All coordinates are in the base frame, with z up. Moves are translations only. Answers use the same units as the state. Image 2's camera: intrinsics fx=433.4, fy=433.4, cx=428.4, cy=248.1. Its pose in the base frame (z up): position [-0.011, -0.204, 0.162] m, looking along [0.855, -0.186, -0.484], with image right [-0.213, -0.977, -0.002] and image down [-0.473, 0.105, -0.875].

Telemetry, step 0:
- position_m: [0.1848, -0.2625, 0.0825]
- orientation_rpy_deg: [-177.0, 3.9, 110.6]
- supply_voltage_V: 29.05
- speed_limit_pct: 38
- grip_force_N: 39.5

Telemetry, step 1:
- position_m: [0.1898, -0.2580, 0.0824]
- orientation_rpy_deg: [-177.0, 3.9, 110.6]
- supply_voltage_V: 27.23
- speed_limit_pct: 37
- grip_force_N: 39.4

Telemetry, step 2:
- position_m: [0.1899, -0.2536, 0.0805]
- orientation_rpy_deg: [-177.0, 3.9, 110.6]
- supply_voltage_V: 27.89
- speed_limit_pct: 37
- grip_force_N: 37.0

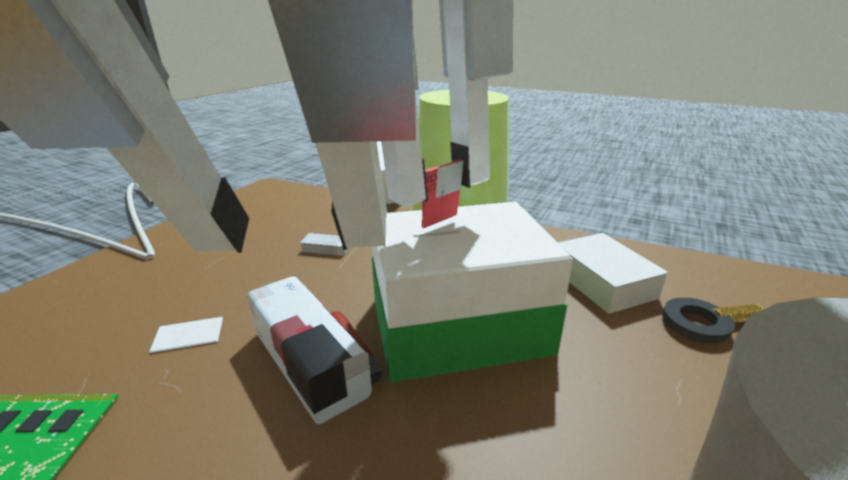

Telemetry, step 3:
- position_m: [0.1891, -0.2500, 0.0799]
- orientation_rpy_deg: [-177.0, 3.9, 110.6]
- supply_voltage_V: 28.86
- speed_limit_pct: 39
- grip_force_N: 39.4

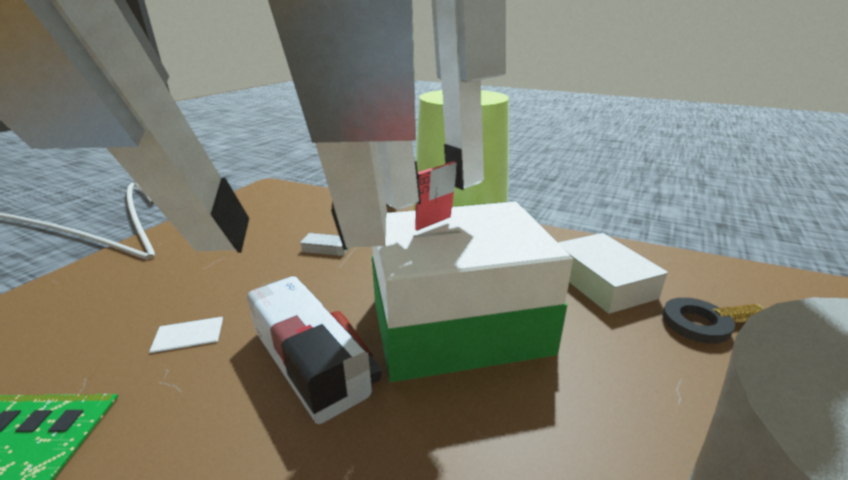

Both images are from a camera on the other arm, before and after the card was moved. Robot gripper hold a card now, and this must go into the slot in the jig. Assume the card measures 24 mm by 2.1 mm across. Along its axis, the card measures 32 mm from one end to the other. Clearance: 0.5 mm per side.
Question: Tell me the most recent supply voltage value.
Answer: 28.86 V
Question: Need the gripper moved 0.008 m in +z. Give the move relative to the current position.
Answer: [0.0000, 0.0000, 0.0080]
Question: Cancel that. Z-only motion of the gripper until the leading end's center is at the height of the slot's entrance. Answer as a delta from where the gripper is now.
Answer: [0.0000, 0.0000, -0.0024]
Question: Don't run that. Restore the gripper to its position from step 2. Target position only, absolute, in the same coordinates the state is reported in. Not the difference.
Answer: [0.1899, -0.2536, 0.0805]
